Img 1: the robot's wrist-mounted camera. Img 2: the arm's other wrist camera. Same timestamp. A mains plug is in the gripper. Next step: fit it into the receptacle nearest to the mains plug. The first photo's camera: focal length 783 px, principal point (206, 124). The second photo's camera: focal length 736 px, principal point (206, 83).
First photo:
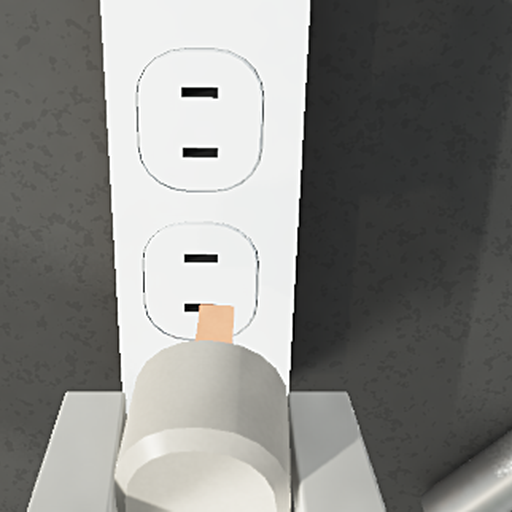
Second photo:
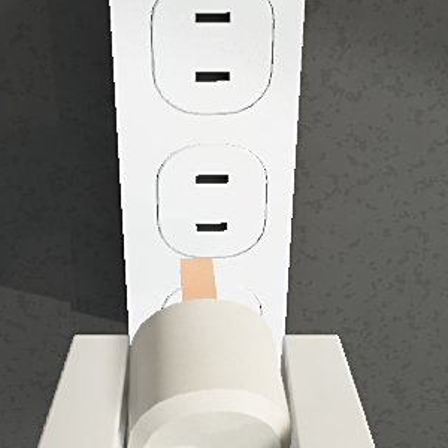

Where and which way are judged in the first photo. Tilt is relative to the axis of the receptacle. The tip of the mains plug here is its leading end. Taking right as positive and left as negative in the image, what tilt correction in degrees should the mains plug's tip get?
-3°
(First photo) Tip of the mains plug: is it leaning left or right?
Right.
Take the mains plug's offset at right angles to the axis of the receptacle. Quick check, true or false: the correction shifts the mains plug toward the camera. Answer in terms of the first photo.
False
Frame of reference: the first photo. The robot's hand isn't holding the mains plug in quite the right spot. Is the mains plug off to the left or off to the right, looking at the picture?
It's off to the right.
